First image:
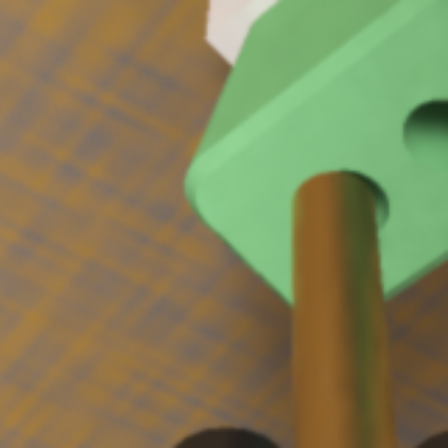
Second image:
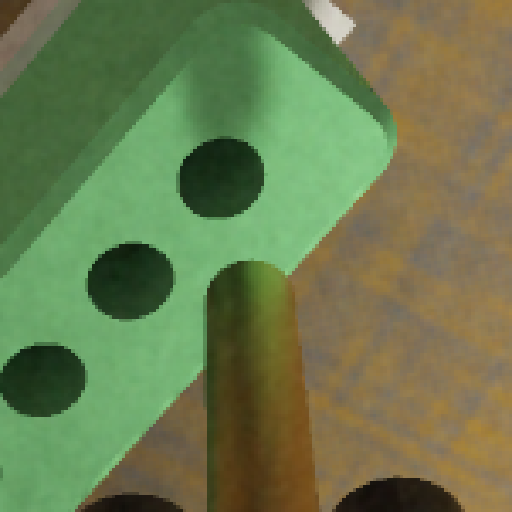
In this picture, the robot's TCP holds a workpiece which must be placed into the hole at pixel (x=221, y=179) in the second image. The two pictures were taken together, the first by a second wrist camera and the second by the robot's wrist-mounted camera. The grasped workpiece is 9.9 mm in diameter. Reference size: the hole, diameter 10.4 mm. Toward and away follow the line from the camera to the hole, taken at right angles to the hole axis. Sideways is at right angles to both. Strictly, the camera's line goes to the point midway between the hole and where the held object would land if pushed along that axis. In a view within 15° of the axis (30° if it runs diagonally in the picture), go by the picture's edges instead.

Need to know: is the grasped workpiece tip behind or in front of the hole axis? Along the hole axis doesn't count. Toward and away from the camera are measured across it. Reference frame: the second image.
behind

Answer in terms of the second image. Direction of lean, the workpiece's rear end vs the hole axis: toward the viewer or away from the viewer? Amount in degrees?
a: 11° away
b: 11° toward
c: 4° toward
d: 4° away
c

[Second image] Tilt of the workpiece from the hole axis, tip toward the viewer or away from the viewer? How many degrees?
4° away
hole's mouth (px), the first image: x=348, y=205
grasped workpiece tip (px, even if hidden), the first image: x=333, y=202
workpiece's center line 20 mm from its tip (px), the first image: x=338, y=317
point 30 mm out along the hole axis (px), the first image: x=307, y=366
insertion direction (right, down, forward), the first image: [0.19, -0.36, 0.92]
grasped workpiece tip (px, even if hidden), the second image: x=250, y=295
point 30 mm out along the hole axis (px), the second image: x=283, y=307
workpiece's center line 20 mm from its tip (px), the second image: x=256, y=396
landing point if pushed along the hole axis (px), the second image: x=227, y=245
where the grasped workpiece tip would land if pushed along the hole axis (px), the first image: x=348, y=145
